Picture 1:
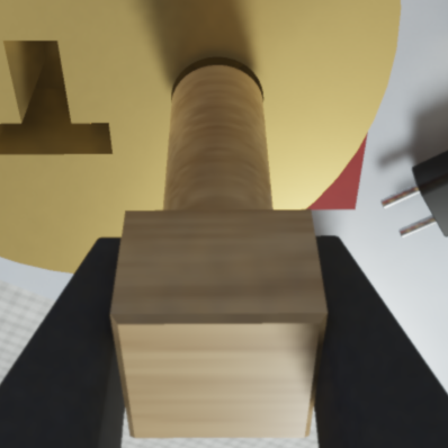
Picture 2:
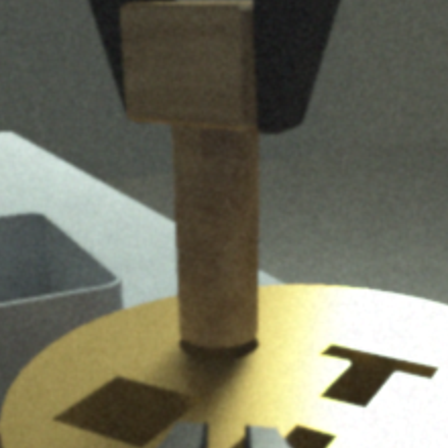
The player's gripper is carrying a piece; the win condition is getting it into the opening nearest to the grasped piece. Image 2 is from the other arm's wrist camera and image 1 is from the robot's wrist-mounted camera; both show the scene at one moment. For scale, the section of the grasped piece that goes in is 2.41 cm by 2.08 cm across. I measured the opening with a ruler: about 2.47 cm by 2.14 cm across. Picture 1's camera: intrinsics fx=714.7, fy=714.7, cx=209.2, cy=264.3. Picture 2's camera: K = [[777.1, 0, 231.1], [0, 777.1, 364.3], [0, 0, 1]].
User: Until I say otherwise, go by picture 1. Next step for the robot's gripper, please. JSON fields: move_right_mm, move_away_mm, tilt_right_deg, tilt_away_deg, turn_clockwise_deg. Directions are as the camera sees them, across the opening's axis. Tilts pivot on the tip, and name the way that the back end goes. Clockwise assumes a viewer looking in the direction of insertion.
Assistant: {"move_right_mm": 0.0, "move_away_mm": 0.2, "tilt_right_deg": 0, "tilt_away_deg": 0, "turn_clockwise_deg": 0}
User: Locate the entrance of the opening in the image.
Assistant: (217, 99)
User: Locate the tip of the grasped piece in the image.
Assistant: (217, 107)
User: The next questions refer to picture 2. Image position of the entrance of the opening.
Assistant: (219, 343)
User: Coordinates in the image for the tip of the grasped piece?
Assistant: (218, 330)
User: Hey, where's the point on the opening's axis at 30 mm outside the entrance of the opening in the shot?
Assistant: (218, 232)
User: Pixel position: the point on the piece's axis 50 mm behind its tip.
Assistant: (215, 134)
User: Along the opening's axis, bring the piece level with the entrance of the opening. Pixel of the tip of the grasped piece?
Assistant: (218, 343)
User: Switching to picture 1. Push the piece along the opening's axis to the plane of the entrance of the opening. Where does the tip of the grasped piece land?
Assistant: (217, 99)
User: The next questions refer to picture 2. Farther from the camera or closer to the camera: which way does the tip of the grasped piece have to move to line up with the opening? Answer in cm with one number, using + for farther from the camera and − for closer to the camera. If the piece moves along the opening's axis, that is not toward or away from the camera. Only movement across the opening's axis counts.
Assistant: 0.0
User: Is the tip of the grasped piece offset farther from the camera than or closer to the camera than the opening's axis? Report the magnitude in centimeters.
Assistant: 0.0 cm
